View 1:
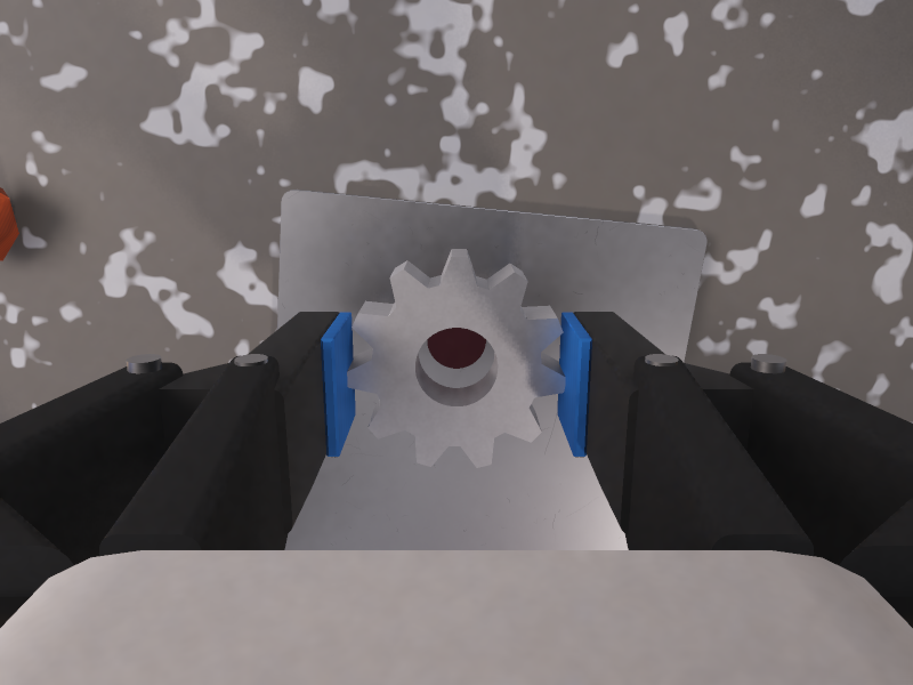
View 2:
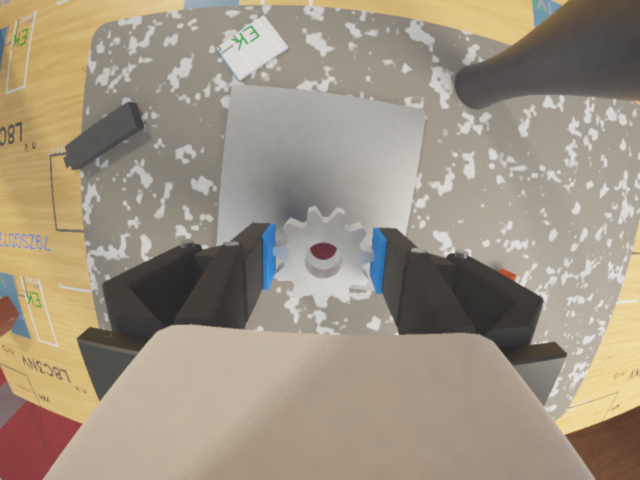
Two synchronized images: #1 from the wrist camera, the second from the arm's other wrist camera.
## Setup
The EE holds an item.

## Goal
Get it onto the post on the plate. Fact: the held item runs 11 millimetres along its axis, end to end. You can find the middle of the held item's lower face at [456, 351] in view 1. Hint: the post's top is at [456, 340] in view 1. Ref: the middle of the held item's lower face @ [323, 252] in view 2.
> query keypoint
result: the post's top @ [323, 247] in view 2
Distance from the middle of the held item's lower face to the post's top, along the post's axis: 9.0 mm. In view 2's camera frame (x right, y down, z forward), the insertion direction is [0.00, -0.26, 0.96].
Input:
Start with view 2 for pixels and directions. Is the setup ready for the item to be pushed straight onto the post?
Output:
Yes. It's lined up and straight, so guide it straight on.
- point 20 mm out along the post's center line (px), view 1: [456, 367]
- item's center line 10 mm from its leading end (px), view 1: [456, 365]
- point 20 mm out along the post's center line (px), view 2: [323, 260]
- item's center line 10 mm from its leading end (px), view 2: [323, 259]
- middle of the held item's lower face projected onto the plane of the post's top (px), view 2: [323, 247]
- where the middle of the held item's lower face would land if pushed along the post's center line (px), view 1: [456, 340]
